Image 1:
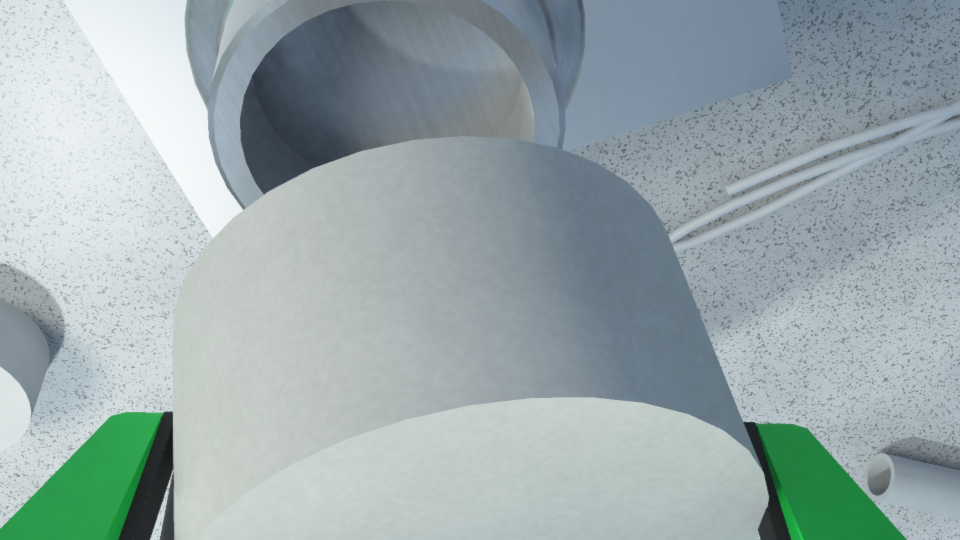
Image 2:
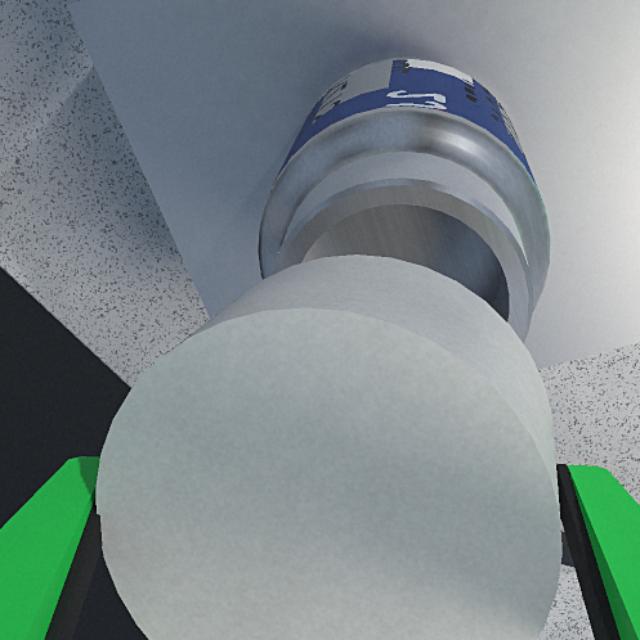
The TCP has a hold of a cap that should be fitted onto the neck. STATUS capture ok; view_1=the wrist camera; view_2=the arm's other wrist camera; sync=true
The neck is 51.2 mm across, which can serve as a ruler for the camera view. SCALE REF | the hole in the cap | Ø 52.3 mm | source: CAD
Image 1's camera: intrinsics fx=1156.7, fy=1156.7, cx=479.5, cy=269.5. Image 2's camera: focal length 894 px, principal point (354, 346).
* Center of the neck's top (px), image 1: (388, 136)
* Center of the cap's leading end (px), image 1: (430, 324)
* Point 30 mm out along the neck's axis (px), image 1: (389, 266)
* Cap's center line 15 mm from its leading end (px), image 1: (452, 434)
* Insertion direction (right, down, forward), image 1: [-0.07, -0.62, 0.78]
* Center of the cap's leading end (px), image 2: (363, 437)
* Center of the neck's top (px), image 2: (400, 308)
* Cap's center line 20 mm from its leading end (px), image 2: (337, 496)
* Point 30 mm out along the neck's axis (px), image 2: (396, 384)
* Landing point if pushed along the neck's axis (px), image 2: (375, 316)
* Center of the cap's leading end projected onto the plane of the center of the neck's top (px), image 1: (420, 124)
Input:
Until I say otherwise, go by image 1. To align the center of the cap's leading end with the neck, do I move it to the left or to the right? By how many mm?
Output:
5 mm left
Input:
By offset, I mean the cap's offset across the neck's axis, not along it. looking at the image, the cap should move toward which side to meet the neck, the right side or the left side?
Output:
the left side
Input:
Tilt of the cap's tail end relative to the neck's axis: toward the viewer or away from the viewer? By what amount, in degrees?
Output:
10° away
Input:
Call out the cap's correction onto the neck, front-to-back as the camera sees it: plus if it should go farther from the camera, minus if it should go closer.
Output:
+2 mm
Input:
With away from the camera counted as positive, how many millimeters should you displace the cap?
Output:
2 mm
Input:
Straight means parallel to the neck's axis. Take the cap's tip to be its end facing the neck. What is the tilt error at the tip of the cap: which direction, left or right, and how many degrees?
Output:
Left, 7°
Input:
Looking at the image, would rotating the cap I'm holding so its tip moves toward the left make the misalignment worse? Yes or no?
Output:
Yes
